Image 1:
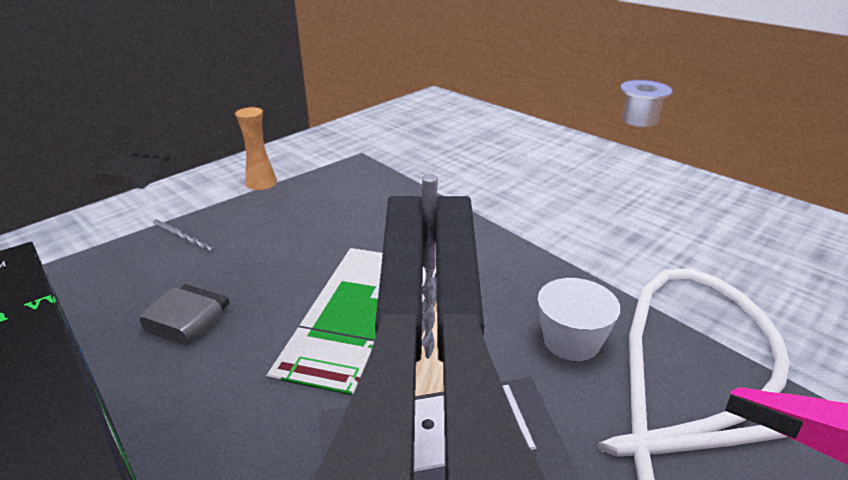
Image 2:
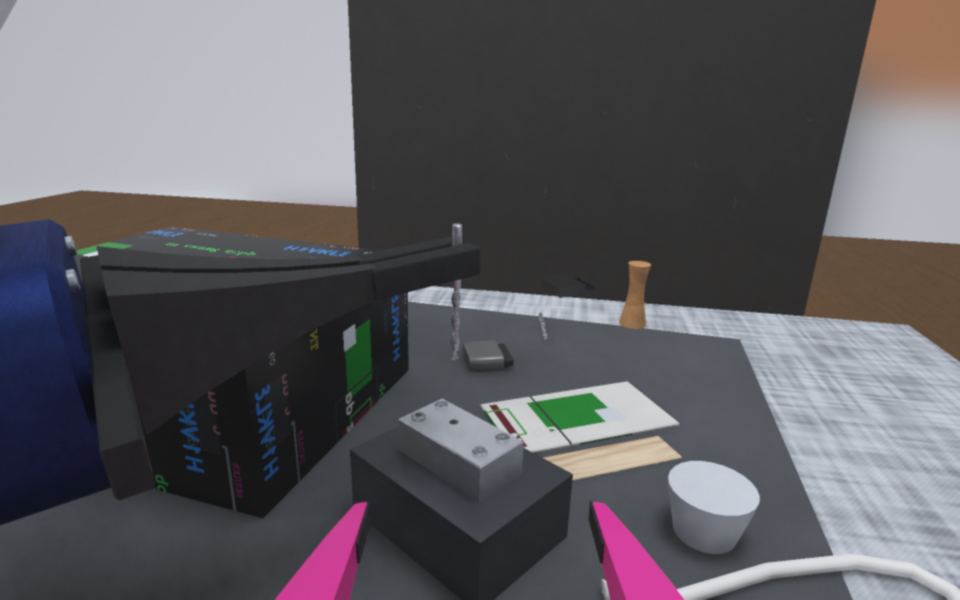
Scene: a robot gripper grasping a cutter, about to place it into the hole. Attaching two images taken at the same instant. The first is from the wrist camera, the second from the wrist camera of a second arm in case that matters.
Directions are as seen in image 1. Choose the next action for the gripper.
It's lined up and straight, so slide it straight in.
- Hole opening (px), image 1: (427, 424)
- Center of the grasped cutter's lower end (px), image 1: (427, 354)
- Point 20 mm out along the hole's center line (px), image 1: (427, 372)
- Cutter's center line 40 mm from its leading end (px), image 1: (429, 217)
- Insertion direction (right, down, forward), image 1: [0.01, 0.84, 0.55]
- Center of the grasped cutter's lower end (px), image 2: (454, 358)
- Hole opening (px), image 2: (453, 422)
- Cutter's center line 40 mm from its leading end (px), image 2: (456, 252)
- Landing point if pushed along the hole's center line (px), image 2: (453, 422)
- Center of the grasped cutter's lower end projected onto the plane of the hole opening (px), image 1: (428, 424)

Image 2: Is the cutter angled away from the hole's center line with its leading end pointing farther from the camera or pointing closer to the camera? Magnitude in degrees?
0 degrees
